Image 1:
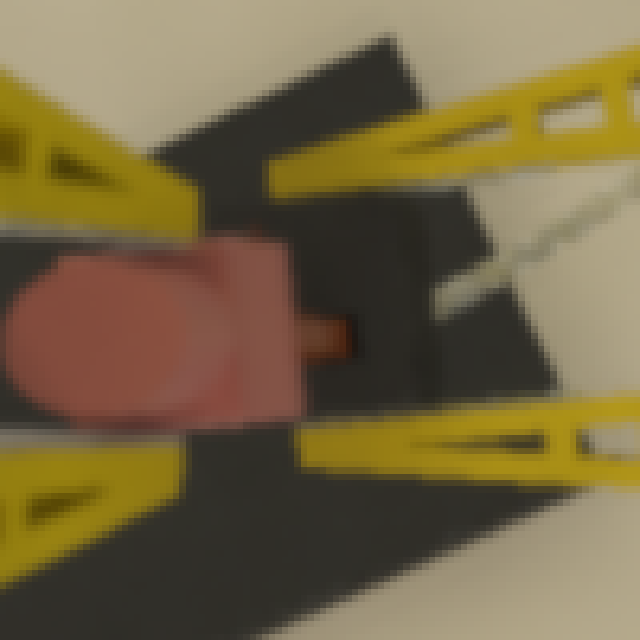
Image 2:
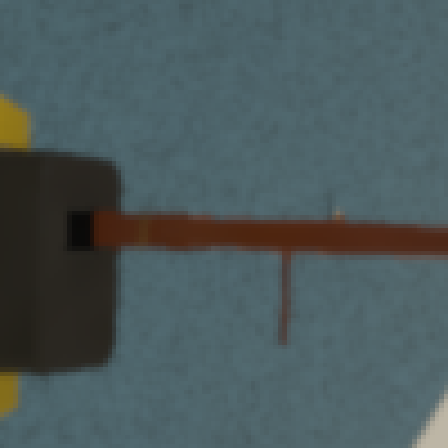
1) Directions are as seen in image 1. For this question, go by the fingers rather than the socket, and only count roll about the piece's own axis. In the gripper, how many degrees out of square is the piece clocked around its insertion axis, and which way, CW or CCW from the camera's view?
10° CCW
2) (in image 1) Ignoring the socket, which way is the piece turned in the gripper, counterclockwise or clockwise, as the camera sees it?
It's turned counterclockwise in the gripper.
